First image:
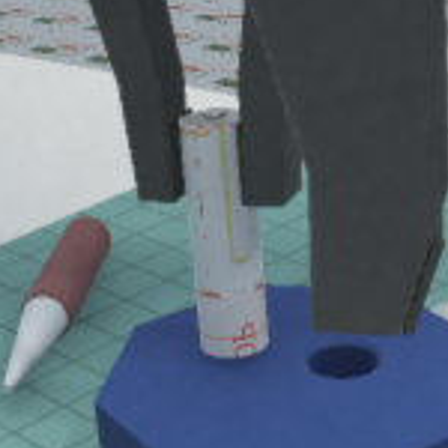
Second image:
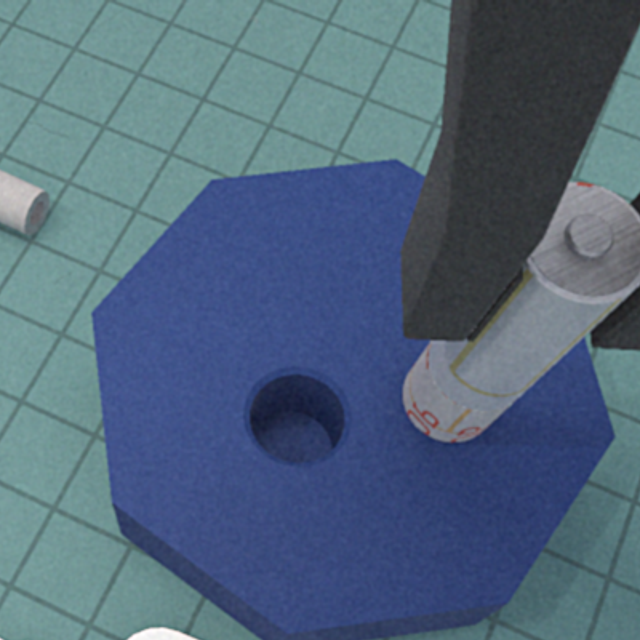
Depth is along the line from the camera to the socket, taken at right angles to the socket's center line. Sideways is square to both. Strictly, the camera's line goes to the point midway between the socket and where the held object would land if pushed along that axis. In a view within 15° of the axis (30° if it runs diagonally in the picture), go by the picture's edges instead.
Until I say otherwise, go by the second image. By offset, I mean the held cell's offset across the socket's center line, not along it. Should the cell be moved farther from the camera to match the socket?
No
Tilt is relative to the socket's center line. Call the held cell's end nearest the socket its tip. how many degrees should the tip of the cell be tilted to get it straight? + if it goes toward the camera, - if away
+2°
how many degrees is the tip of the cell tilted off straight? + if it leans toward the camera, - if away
-2°
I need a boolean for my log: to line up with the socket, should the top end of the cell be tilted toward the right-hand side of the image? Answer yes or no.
no
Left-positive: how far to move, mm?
20.1 mm
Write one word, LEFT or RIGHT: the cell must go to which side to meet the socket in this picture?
LEFT
